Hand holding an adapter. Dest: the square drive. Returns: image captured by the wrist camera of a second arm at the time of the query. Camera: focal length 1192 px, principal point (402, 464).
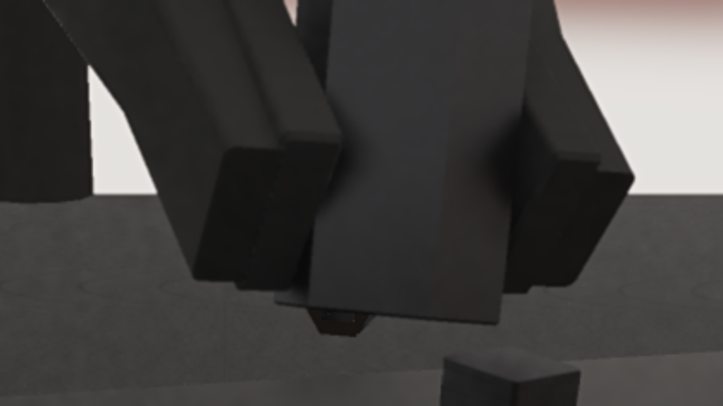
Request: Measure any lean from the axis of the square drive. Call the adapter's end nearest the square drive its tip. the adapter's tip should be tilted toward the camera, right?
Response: no
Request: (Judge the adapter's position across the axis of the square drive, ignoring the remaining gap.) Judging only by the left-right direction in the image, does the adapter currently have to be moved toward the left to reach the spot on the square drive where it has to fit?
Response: No
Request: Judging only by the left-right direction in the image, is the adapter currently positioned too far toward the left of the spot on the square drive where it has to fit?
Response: Yes
